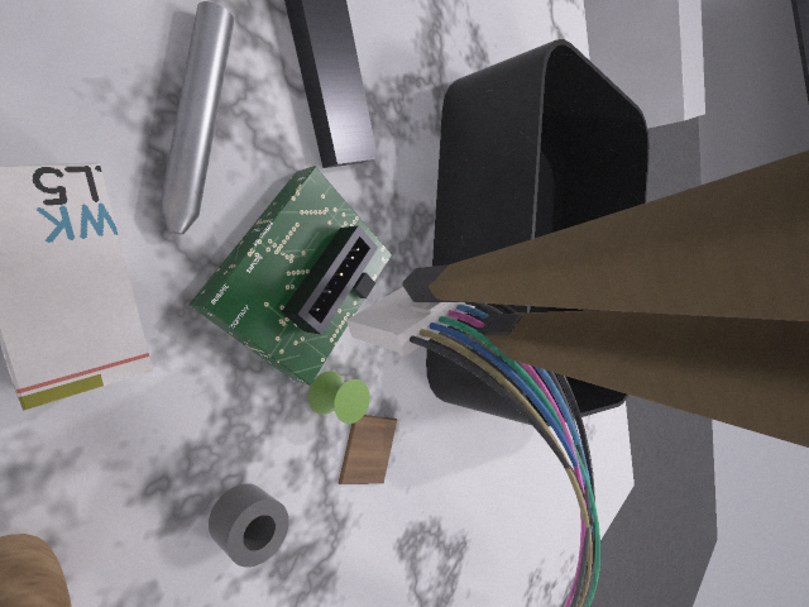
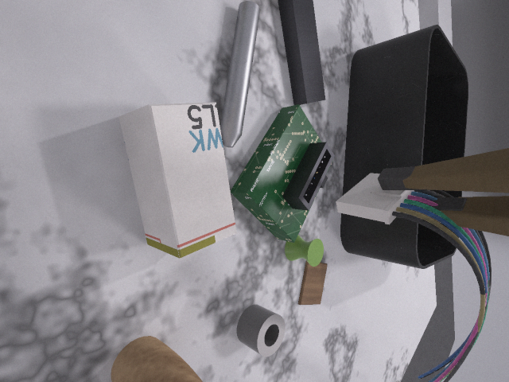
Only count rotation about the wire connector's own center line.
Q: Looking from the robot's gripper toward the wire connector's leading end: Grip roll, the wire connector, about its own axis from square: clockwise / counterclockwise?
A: clockwise

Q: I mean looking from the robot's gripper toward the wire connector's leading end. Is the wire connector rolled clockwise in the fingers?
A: yes

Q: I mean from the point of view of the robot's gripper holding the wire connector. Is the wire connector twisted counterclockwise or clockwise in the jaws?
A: clockwise
